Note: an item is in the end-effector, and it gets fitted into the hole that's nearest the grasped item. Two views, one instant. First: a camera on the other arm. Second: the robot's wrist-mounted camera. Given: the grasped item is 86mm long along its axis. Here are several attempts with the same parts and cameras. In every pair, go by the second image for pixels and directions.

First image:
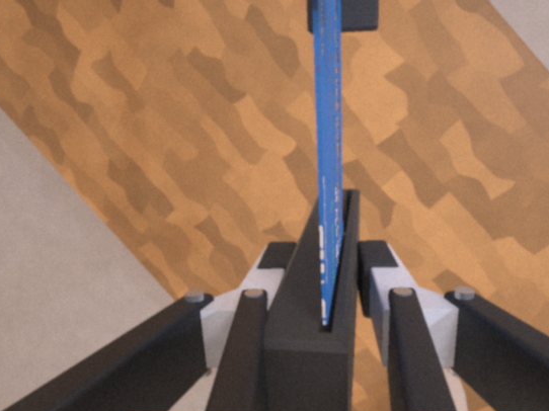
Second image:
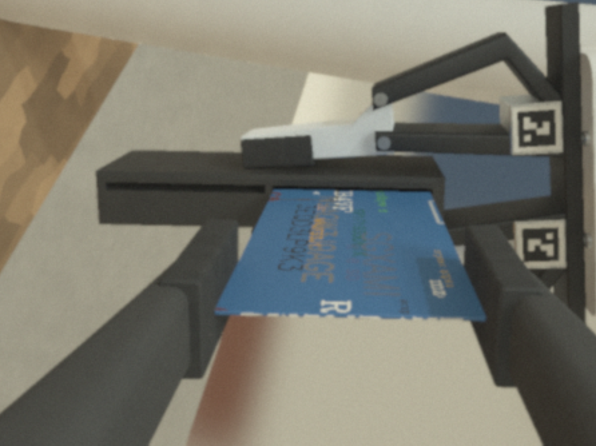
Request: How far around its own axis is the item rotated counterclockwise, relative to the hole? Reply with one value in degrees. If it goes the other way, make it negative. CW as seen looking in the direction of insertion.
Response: 0.0
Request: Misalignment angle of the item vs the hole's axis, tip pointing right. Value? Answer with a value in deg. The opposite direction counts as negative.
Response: 0.0
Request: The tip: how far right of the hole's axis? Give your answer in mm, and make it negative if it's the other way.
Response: 0.0
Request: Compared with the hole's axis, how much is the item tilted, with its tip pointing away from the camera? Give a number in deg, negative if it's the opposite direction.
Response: 0.0
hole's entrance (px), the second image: [352, 191]
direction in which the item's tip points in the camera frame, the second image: [0.02, -0.17, 0.98]

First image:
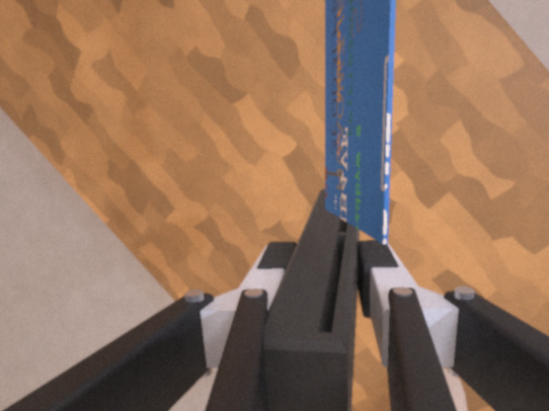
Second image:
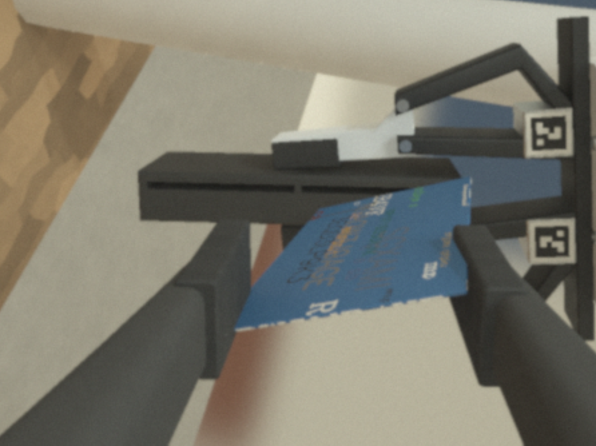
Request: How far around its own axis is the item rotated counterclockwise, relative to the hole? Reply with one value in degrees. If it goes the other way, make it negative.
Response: 17.1
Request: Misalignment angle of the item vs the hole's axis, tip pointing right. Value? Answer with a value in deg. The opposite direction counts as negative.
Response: 10.8
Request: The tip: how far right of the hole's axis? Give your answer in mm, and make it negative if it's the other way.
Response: 5.9
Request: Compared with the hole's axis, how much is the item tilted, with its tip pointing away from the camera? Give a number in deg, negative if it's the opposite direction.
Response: 1.9
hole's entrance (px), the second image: [375, 190]
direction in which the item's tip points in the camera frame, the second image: [0.22, -0.16, 0.96]
